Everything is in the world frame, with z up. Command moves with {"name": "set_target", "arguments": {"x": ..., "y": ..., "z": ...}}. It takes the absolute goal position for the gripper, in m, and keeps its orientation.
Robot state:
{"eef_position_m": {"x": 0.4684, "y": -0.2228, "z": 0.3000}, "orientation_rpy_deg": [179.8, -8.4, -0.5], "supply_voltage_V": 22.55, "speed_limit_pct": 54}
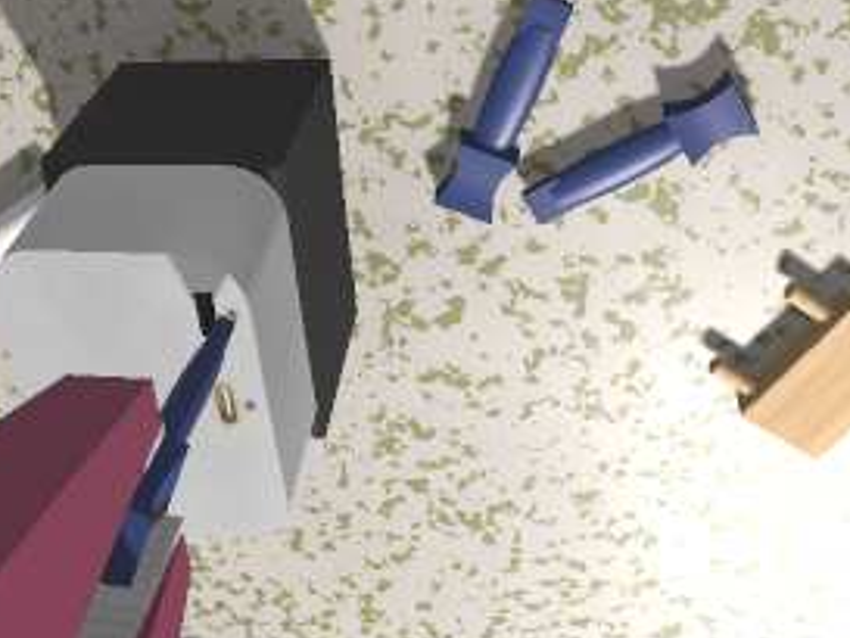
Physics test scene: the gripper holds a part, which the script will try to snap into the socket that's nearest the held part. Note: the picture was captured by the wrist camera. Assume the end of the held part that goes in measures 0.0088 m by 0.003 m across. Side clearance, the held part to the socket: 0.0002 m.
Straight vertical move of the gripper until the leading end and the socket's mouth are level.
{"name": "set_target", "arguments": {"x": 0.4684, "y": -0.2228, "z": 0.2948}}
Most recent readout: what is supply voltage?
22.55 V
